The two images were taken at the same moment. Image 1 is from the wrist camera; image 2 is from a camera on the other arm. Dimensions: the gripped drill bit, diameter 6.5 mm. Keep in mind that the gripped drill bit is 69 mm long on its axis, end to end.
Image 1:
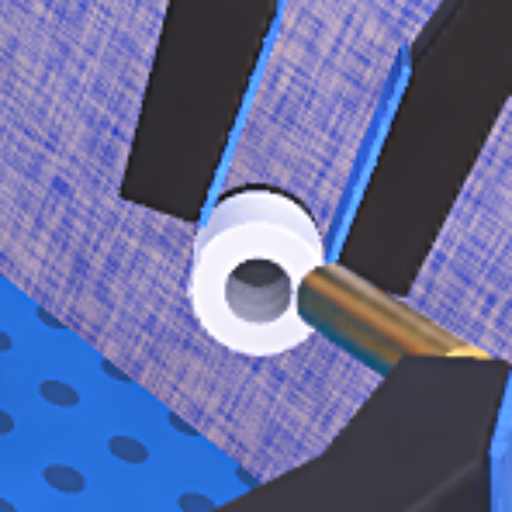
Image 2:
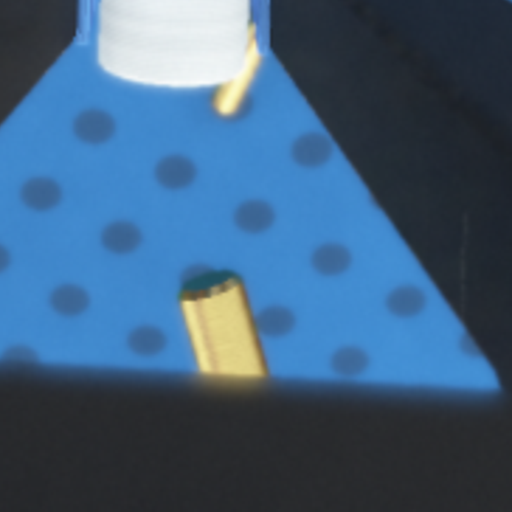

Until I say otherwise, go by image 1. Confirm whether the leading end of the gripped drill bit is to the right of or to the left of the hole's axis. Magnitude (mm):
right, 6.3 mm
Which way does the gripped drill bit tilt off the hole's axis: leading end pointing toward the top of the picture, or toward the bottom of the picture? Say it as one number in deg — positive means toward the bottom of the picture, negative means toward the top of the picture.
-2
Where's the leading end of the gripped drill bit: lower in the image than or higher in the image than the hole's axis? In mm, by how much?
higher, 3.8 mm
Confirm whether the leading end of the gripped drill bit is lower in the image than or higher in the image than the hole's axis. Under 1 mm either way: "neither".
higher
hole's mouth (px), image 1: (258, 291)
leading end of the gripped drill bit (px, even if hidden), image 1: (325, 295)
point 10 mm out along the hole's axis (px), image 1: (259, 314)
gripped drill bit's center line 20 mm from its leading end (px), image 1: (412, 351)
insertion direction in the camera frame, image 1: [-0.17, -0.27, 0.95]
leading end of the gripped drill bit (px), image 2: (207, 280)
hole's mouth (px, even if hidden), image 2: (171, 66)
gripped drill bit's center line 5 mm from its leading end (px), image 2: (222, 331)
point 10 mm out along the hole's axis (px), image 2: (166, 167)
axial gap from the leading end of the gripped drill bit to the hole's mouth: 18.8 mm
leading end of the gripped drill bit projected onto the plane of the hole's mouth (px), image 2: (218, 85)
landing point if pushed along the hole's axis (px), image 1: (318, 253)
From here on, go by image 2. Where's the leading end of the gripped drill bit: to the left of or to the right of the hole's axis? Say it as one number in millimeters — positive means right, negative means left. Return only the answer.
4.5
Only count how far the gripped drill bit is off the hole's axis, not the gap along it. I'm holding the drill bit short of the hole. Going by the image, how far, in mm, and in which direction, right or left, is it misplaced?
4.5 mm, right
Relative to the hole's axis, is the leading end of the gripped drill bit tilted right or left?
left
